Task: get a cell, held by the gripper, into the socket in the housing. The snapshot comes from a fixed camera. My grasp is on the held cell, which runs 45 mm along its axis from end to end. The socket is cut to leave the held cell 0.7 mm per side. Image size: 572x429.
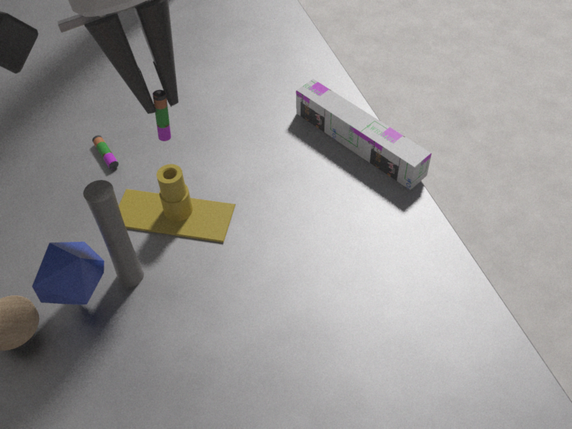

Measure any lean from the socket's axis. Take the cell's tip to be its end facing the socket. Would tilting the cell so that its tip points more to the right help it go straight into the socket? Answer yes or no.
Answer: yes

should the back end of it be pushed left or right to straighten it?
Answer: left

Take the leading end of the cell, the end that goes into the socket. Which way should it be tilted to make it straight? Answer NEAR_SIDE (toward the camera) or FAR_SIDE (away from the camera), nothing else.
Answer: FAR_SIDE

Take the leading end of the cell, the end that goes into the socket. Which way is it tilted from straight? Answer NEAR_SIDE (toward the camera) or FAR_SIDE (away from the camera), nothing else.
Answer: NEAR_SIDE

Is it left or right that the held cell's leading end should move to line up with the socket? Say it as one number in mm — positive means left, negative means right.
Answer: 3

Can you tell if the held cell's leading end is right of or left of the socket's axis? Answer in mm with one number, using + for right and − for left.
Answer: 3
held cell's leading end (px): [164, 137]
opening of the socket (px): [169, 173]
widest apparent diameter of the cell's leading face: 12 px
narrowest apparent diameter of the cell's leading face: 7 px
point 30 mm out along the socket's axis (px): [163, 149]
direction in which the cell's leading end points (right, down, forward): [-0.03, 0.71, 0.71]
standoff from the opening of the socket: 44 mm
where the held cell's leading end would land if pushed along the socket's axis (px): [173, 173]
